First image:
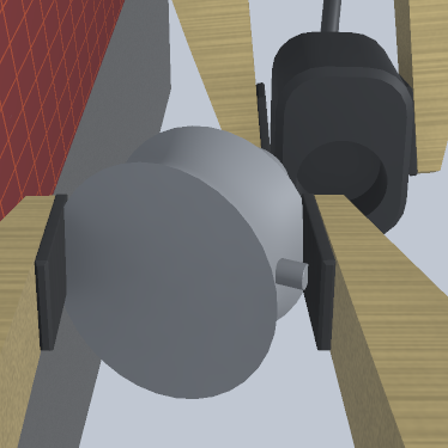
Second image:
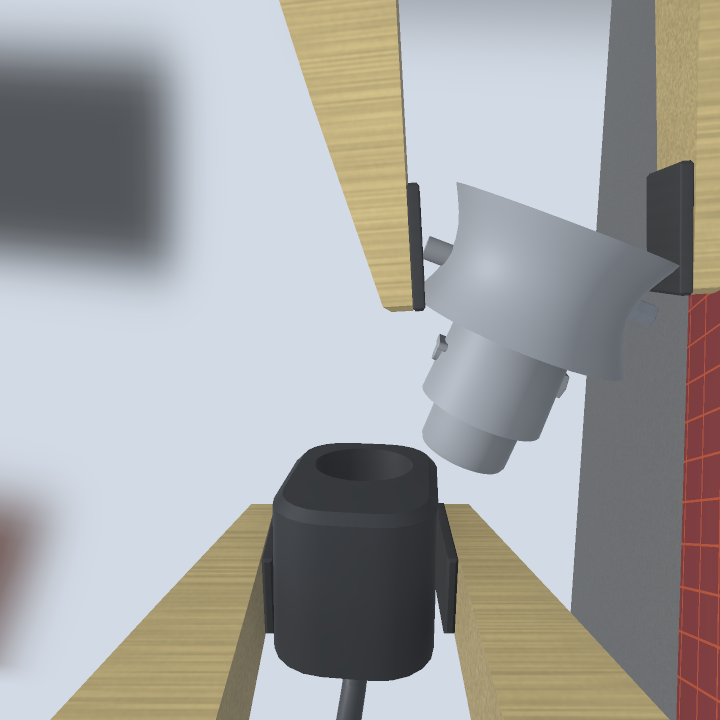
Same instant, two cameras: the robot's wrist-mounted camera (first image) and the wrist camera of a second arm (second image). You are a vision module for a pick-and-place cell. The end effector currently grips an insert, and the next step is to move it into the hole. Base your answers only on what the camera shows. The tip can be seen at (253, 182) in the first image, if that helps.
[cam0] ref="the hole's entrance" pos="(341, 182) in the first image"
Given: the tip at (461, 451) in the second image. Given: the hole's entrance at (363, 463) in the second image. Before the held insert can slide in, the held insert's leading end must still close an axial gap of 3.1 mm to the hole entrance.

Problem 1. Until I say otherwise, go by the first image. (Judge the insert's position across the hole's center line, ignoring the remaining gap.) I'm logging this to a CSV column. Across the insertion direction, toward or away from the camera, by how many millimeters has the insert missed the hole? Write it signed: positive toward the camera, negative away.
3

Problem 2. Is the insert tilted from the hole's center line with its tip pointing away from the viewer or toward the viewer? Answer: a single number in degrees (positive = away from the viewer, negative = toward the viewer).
8

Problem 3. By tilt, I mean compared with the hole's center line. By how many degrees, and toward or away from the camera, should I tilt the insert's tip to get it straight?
8 degrees, toward the camera.

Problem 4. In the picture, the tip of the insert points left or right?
right

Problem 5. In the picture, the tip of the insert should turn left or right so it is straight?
left
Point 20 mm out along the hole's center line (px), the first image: (356, 241)
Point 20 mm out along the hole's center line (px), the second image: (365, 343)
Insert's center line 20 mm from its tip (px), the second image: (512, 337)
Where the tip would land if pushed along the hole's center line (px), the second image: (461, 469)
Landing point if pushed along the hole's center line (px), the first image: (253, 174)
